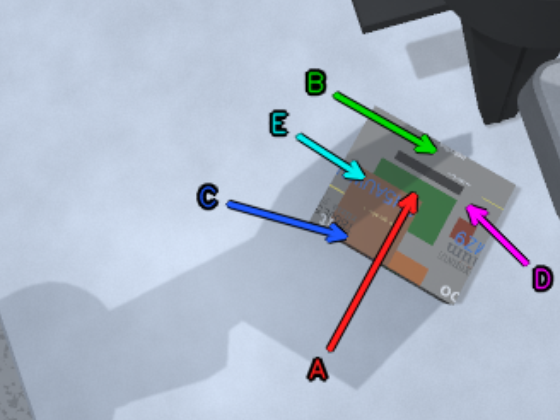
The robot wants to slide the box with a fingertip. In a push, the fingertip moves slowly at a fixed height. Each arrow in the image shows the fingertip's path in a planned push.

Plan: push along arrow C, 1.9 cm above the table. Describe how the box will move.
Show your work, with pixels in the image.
The push goes from (229, 204) to (344, 236).
In the image, it goes mostly right.
The center of mass is at (409, 205).
The push's line passes below the center of mass.
Pushing right, below the center of mass, turns it counterclockwise.
Answer: It slides, and turns counterclockwise by about 15° (seen from above).
